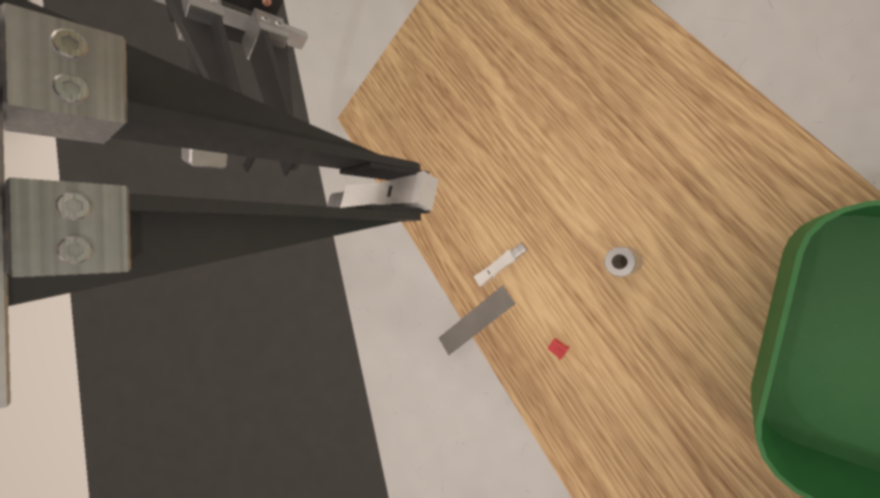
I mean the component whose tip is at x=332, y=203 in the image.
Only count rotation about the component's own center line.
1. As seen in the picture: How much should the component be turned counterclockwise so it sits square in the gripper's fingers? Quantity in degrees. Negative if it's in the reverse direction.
17.4
